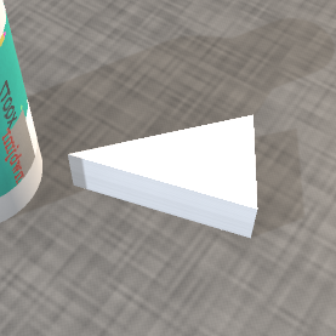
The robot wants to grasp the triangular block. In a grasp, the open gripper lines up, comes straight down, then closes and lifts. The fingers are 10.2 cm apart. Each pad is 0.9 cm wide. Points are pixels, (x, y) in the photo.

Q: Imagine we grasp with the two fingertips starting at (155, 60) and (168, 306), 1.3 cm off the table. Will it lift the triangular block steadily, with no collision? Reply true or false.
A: true
